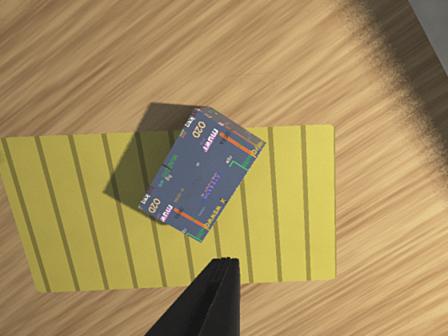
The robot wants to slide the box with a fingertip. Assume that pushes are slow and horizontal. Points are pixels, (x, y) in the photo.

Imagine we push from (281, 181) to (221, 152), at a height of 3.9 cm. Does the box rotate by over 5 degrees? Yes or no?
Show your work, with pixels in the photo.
In the photo, it goes mostly left.
The center of mass is at (206, 173). Projected to the push's height, it's at (201, 177).
The push's line passes above the center of mass.
Pushing left, above the center of mass, turns it counterclockwise.
Answer: Yes
